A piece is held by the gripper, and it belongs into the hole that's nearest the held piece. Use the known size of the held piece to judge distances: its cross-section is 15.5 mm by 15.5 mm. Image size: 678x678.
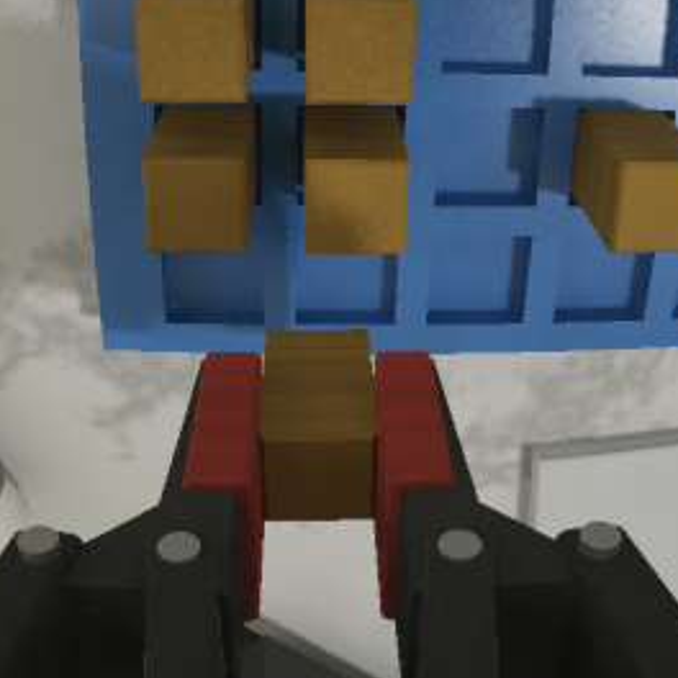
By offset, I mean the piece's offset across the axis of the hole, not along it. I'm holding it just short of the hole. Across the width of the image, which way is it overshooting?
To the left.
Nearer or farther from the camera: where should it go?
nearer
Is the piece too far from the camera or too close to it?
Too far from the camera, by 0.9 mm.
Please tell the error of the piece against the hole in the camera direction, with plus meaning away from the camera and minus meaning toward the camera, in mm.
+0.9 mm
